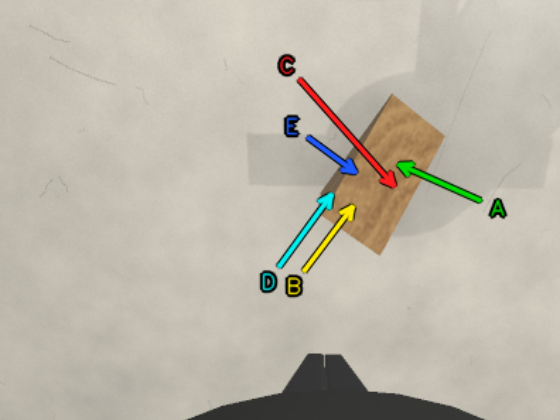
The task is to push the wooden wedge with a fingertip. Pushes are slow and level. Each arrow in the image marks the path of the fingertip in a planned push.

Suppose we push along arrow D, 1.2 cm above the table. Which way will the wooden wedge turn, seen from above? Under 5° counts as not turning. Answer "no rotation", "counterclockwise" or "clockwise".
clockwise
